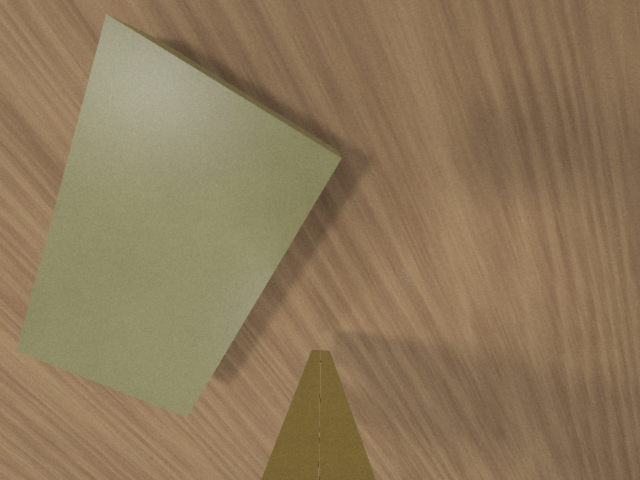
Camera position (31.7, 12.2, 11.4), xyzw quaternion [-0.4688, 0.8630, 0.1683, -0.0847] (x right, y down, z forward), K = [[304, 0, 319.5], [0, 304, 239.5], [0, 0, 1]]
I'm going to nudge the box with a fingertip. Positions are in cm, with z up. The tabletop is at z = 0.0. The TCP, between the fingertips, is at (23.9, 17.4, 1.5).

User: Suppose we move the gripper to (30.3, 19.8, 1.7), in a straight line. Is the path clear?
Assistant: No
